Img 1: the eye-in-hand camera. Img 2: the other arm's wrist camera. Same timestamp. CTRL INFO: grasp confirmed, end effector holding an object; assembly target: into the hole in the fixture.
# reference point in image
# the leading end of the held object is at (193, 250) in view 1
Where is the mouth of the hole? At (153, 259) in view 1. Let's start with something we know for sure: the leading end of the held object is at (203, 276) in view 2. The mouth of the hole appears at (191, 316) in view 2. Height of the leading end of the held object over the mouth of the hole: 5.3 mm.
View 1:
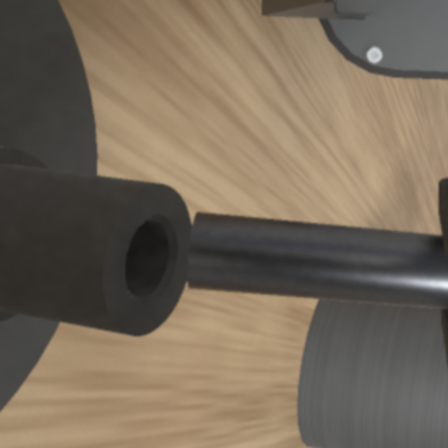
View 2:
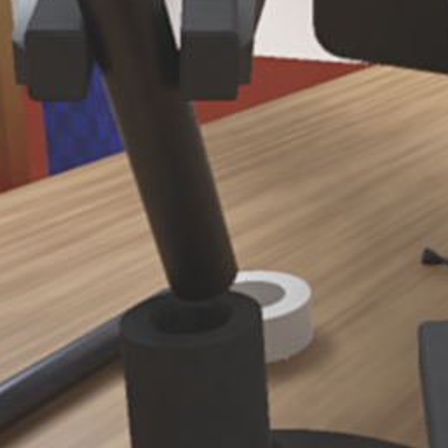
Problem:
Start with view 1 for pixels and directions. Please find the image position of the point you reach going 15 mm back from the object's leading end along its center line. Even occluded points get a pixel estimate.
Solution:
(326, 261)
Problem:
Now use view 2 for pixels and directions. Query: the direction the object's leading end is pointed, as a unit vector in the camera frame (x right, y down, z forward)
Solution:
[0.17, 0.83, 0.52]
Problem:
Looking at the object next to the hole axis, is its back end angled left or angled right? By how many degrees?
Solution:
Left, 9°
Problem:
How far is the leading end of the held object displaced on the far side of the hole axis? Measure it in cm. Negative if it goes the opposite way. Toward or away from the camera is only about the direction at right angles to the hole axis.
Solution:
-0.05
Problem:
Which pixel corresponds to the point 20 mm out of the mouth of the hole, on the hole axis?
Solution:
(178, 160)
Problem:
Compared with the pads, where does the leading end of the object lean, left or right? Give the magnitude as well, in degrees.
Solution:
Right, 12°
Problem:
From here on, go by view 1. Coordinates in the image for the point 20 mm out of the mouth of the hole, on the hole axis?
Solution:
(316, 285)
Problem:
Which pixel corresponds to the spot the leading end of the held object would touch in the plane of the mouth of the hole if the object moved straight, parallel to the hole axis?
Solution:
(152, 243)
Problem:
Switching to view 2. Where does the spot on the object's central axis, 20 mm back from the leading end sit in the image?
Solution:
(164, 145)
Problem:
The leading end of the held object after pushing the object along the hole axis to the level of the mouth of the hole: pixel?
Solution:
(206, 316)
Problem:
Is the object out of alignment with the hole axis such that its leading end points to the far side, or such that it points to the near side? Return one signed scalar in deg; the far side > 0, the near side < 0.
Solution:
20
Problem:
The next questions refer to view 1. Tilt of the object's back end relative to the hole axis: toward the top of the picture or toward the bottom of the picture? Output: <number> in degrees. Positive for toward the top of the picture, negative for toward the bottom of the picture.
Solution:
4
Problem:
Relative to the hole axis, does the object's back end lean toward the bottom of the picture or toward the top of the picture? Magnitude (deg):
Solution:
Up, 4°
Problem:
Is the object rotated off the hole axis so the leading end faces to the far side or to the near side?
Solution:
Near side
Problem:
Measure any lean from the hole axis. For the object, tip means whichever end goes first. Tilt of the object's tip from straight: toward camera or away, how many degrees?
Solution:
Toward, 22°
